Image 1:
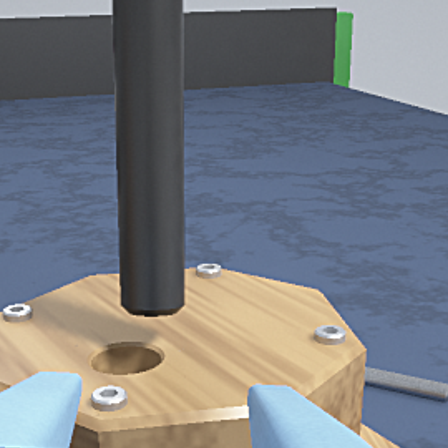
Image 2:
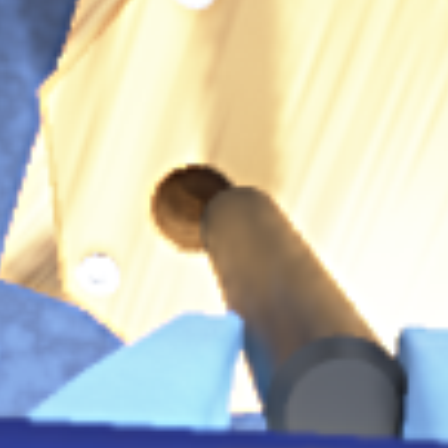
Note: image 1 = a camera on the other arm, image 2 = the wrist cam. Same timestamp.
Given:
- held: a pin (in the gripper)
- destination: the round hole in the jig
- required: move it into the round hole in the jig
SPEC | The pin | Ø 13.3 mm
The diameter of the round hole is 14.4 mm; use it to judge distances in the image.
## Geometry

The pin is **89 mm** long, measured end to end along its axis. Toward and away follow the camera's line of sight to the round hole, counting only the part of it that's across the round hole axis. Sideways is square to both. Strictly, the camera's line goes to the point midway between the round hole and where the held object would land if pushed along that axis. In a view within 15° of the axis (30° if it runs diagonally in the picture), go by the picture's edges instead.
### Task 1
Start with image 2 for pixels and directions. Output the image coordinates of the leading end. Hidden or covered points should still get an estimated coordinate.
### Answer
(241, 226)
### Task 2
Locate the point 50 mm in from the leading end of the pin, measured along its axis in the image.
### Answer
(283, 303)
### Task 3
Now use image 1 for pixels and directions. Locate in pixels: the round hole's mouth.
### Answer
(126, 357)
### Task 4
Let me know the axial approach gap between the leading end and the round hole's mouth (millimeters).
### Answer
7.3 mm
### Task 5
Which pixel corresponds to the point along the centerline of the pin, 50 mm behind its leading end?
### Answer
(148, 51)
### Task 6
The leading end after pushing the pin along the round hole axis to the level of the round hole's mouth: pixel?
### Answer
(154, 344)
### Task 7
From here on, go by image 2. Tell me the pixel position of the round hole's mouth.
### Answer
(194, 209)
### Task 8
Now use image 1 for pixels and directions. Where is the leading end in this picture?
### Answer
(153, 312)
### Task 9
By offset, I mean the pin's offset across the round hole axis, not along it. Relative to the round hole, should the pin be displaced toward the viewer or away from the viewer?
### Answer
Toward the viewer
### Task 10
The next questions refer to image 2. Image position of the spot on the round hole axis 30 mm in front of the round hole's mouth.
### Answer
(168, 269)
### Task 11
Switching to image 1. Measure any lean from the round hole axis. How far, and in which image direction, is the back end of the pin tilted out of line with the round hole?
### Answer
3° to the right
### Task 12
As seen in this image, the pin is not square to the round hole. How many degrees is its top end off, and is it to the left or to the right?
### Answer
3 degrees, to the right
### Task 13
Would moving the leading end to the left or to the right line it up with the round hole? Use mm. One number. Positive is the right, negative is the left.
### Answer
-6.1
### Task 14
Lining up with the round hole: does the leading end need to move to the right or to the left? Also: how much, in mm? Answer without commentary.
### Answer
left, 6.1 mm
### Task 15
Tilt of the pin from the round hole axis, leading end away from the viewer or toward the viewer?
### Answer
toward
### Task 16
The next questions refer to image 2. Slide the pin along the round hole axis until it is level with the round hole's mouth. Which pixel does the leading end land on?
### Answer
(245, 213)
